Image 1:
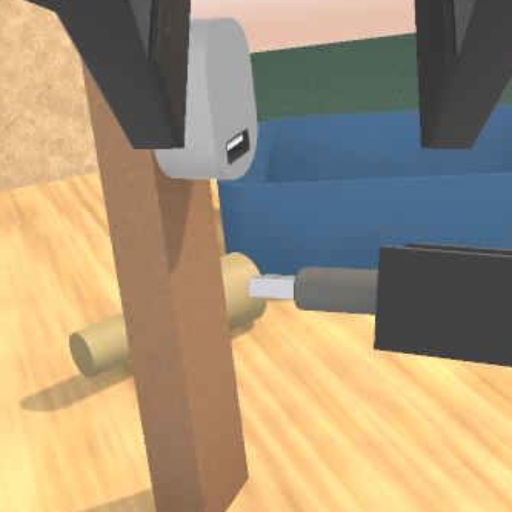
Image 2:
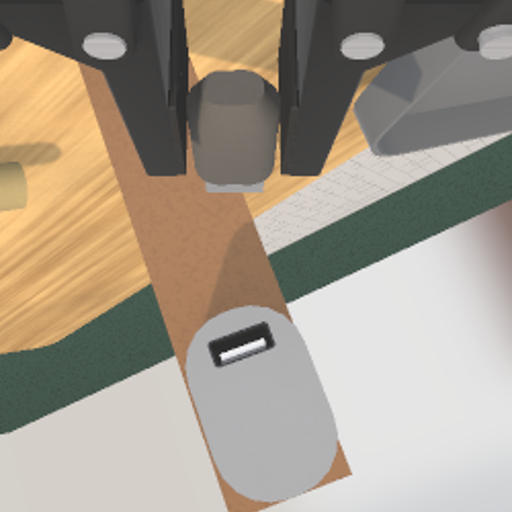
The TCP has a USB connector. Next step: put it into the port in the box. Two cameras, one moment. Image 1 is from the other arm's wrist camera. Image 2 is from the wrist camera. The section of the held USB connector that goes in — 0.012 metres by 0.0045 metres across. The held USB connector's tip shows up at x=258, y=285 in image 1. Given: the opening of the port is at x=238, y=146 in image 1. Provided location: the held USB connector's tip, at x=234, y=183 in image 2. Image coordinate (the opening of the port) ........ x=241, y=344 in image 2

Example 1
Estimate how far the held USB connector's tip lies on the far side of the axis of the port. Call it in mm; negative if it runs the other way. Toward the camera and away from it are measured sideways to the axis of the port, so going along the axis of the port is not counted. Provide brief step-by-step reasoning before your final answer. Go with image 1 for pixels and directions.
Tip at x=258, y=285, port at x=238, y=146
Gap along the axis ≈ 5.7 mm
Pushed straight in, it lands at x=236, y=283
Its miss has a component of 3.5 px away from the camera
Scale that way ≈ 1.72 px/mm
Offset = 3.5 / 1.72 = 2.0 mm
Final answer: 2.0
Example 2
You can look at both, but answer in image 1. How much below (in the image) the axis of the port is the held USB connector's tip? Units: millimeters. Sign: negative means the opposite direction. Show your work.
Tip at x=258, y=285, port at x=238, y=146
Gap along the axis ≈ 5.7 mm
Pushed straight in, it lands at x=236, y=283
Its miss has a component of 137.4 px down in the image
Scale that way ≈ 4.13 px/mm
Offset = 137.4 / 4.13 = 33.3 mm
Final answer: 33.3
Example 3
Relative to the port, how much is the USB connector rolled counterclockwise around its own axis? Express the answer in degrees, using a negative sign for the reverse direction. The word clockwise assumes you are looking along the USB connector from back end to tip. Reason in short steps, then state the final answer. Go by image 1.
Across its tip, its midline runs from x=257, y=294 to x=258, y=275
Matched to the port, that would run from x=259, y=293 to x=257, y=276
So it's rolled about 20° clockwise
Final answer: -20
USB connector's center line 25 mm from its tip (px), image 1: x=357, y=291
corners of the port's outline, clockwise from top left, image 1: x=226, y=144, x=247, y=129, x=249, y=148, x=229, y=163
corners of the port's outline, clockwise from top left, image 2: x=209, y=344, x=265, y=323, x=273, y=345, x=217, y=366
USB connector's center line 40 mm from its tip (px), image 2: x=233, y=98
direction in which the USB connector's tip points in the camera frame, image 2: [0.01, 0.32, 0.95]
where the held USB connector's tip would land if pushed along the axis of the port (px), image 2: x=235, y=192
